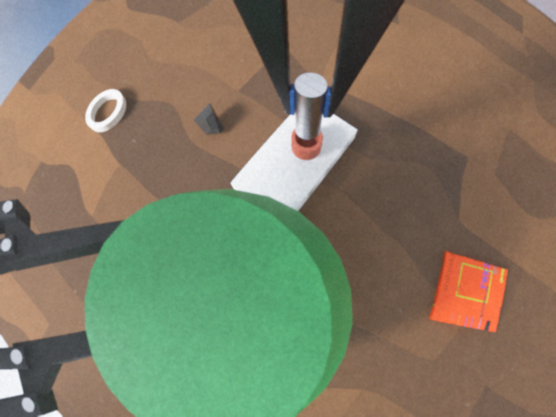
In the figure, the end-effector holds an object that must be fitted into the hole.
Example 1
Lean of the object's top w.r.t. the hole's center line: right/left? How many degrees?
0°

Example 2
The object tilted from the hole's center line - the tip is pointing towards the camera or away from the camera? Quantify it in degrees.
0°

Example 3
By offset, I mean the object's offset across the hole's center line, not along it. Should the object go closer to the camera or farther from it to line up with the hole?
Farther

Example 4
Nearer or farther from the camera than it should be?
nearer

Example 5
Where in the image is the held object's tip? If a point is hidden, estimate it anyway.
[307, 128]

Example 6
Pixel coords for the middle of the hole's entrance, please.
[307, 136]

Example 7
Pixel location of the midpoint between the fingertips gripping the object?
[309, 113]

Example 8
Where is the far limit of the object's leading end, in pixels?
[308, 117]

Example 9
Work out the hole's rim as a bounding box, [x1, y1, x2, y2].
[294, 126, 319, 147]

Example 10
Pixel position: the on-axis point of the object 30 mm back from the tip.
[310, 95]

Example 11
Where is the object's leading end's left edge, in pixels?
[295, 127]

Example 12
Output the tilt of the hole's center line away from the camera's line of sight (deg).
29°

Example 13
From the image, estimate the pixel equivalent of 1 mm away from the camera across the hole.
1.5

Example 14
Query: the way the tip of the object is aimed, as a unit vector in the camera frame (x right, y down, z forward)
[0.07, 0.26, 0.96]

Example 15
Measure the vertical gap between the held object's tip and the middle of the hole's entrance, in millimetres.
17 mm

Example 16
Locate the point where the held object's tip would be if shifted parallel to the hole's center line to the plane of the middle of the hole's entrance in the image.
[306, 143]
